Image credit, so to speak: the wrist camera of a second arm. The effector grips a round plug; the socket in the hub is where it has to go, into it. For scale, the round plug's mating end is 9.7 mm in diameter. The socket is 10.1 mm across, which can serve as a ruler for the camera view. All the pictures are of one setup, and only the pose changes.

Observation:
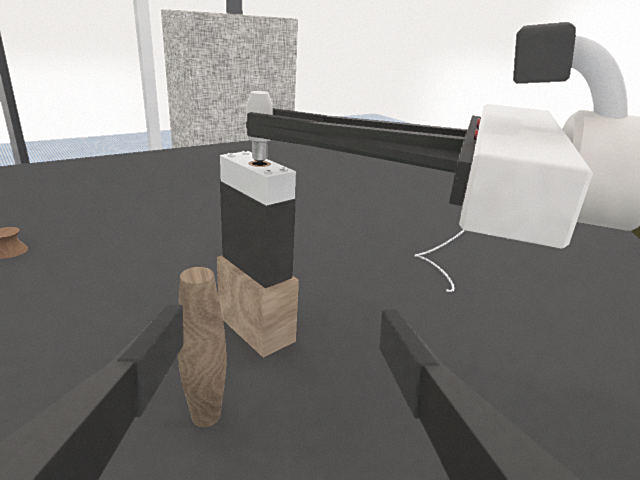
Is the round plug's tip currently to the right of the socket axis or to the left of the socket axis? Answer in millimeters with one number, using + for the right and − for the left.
0

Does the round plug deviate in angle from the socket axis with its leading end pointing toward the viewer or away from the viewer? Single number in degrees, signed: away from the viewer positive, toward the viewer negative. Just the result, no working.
1

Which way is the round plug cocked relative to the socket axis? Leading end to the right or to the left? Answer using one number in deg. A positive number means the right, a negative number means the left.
0

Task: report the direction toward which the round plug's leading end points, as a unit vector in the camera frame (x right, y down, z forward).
[-0.06, 0.89, 0.45]

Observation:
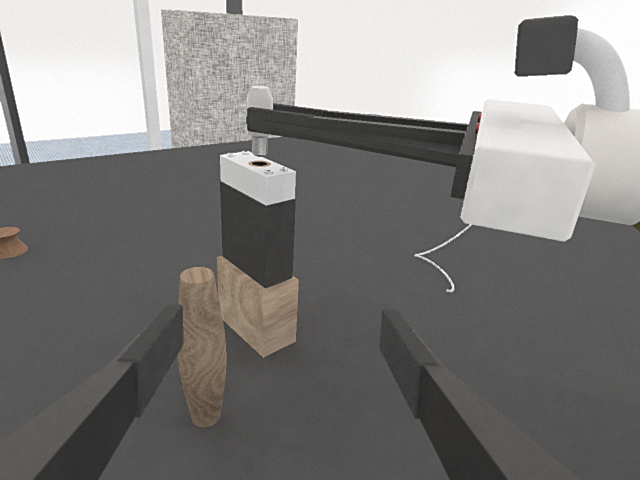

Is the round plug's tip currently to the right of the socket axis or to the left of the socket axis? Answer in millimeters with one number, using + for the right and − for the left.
0

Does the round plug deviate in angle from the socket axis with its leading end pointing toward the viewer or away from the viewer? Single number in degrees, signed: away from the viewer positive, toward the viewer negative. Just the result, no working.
0

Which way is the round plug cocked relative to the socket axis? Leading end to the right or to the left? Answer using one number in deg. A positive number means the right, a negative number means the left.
0

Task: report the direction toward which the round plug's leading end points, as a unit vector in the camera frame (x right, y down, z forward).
[-0.06, 0.90, 0.44]

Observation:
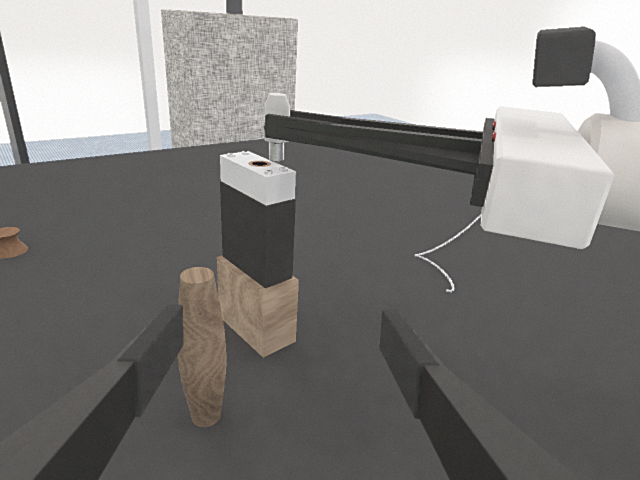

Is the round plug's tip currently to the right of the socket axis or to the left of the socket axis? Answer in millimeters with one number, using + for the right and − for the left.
11

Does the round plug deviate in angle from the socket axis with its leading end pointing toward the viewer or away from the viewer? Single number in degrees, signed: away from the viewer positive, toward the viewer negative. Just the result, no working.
0

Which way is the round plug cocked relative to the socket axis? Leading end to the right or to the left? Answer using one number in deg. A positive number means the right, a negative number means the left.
0

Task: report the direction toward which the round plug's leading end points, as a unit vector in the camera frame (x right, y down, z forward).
[-0.06, 0.90, 0.44]

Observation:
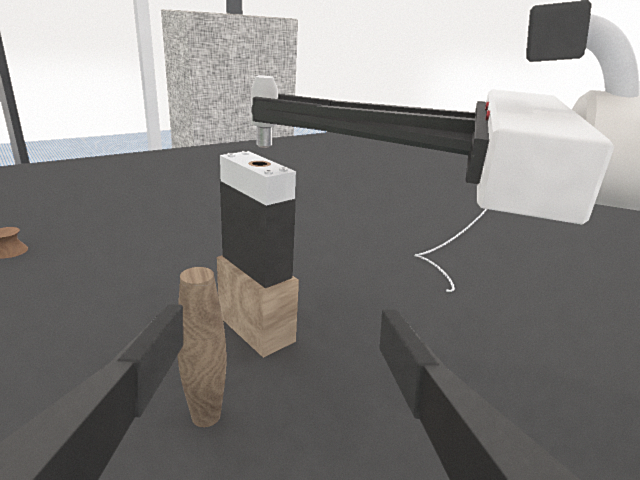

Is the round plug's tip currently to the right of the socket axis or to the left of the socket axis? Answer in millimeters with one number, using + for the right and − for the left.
3

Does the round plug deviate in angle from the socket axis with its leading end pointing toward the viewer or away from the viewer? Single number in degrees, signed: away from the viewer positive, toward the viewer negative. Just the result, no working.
0

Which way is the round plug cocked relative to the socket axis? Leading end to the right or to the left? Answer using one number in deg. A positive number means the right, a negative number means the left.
0

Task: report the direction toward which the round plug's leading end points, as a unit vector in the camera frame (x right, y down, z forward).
[-0.06, 0.90, 0.44]

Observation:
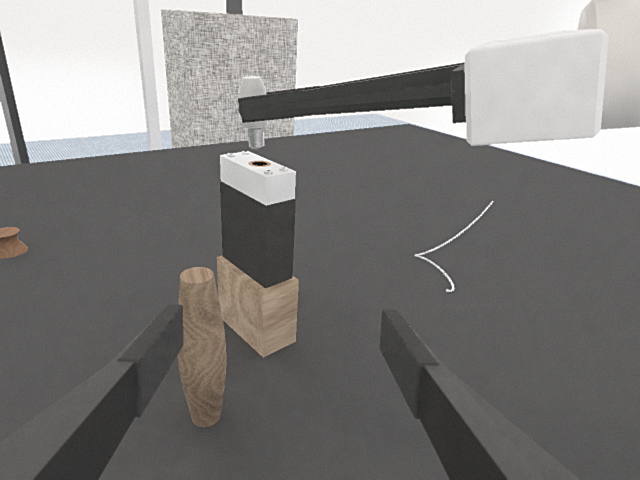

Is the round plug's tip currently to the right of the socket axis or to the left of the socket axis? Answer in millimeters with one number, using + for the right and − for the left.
-2

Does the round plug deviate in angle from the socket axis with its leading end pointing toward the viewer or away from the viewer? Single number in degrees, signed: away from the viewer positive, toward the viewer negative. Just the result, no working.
1

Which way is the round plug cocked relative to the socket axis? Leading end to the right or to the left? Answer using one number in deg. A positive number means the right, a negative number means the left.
4

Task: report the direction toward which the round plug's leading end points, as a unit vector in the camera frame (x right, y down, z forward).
[0.01, 0.89, 0.46]

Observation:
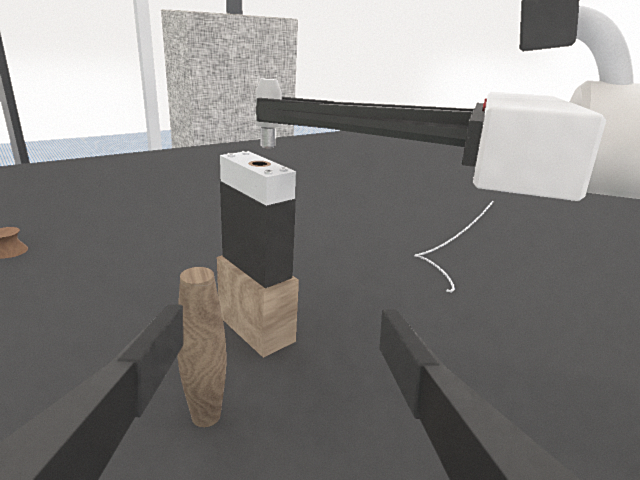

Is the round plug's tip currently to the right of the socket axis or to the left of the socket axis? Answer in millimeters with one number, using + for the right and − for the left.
5

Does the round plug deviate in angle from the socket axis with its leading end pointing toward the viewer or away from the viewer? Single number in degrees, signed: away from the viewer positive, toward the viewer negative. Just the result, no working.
-4

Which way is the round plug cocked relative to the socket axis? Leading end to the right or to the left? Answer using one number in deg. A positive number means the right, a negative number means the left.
0

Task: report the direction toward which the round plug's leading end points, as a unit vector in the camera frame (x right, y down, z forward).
[-0.05, 0.93, 0.37]

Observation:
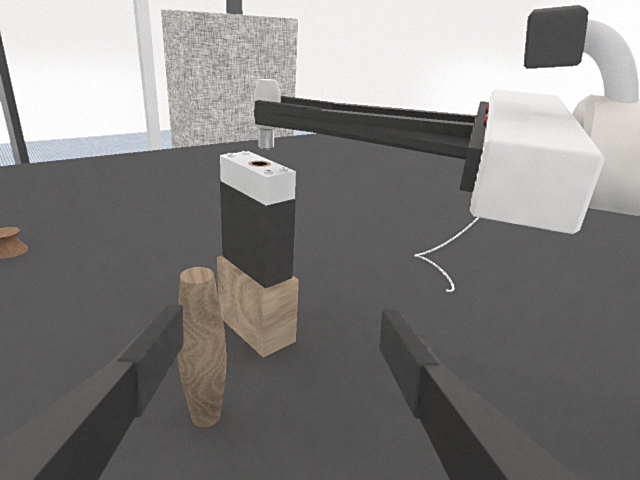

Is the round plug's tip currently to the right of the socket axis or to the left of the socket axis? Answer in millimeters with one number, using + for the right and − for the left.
4

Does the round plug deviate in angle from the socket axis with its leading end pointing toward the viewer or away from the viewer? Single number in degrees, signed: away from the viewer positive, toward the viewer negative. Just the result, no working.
-2

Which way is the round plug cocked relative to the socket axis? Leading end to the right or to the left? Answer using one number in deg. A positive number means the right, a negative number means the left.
-1

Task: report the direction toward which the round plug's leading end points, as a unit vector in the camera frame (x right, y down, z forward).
[-0.08, 0.91, 0.40]

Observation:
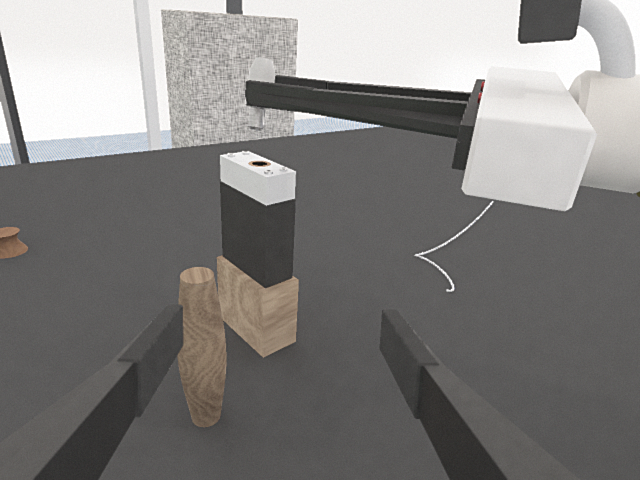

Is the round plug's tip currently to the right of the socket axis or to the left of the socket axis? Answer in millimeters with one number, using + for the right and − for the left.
-3

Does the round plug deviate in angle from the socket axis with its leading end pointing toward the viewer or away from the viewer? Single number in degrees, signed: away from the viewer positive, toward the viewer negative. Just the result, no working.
-16

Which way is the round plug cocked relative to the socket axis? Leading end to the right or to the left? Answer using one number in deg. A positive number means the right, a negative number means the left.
-7

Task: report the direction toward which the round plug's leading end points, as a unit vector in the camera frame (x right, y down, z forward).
[-0.15, 0.98, 0.15]
